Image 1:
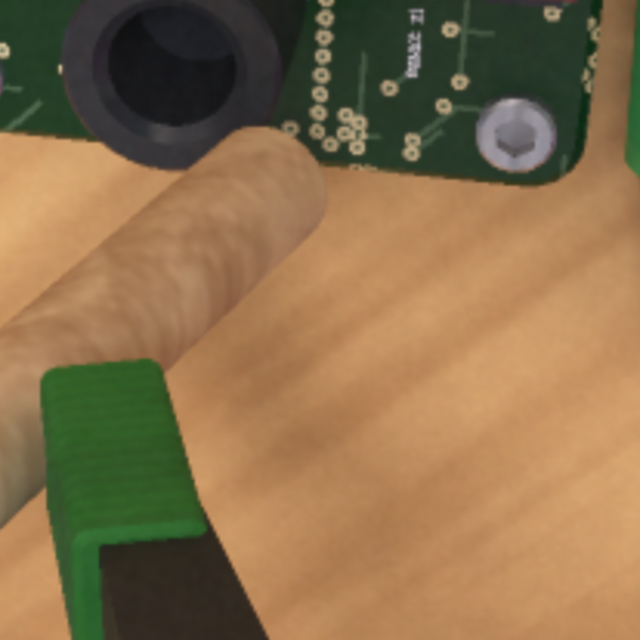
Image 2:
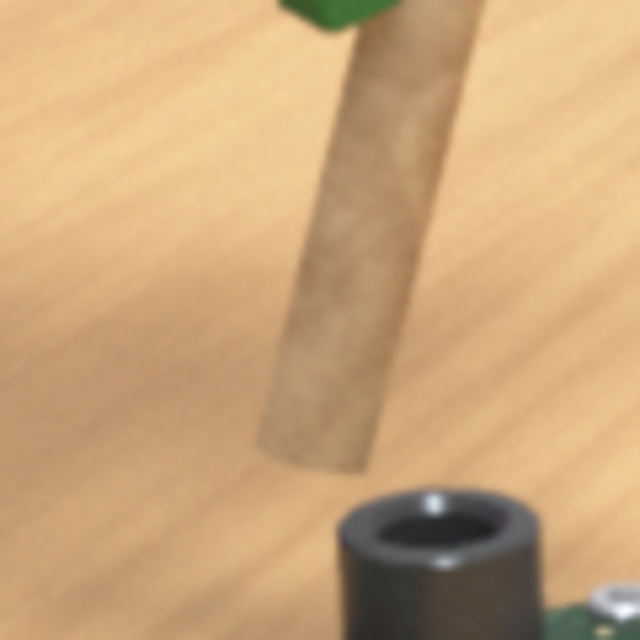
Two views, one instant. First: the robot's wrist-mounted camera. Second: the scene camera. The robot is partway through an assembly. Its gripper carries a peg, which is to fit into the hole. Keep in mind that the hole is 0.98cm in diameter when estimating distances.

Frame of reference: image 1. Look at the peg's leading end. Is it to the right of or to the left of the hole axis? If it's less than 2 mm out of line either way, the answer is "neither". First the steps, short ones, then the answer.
Tip at [268, 185], hole at [169, 71]
Gap along the axis ≈ 5.1 mm
Pushed straight in, it lands at [277, 157]
Its miss has a component of 131.6 px right
Scale that way ≈ 13.27 px/mm
Offset = 131.6 / 13.27 = 9.9 mm
So: Right
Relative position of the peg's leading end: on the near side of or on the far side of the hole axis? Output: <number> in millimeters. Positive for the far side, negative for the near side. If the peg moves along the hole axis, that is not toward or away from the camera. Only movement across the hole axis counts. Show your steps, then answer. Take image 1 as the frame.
Image 1: tip at [268, 185], hole at [169, 71]
Image 2: tip at [311, 456], hole at [437, 522]
Let g be the gap along the axis, d the offset away from image 1's camera, and s the offset to the right in image 1
s ≈ 9.9 mm
In image 1 it looks 4.8 mm out along the axis: 0.42 g + 0.91 d - 0.05 s = 4.8
In image 2 it looks 5.9 mm out along the axis: 0.93 g + 0.37 d - 0.02 s = 5.9
Solving: g = 5.2 mm, d = 3.4 mm
So: +3.4
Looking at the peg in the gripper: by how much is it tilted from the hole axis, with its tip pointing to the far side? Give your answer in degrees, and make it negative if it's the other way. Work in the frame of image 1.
-7
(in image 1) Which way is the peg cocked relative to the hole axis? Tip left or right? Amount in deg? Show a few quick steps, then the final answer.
Tip at [268, 185]
30 mm back along its center line: [68, 364]
If it were straight, that would be at [205, 381]
The difference has a component of 134.2 px left
At about 15.39 px/mm, that's 134.2 / 15.39 = 8.7 mm
Its rear end leans asin(8.7 / 30) = 17° that way, so its tip points right
So: Right, 17°
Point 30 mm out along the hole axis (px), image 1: [93, 247]
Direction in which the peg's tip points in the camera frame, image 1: [0.52, -0.40, 0.75]
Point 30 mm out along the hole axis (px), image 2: [420, 171]
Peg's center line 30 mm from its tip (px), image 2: [398, 105]
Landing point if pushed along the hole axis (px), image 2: [314, 514]
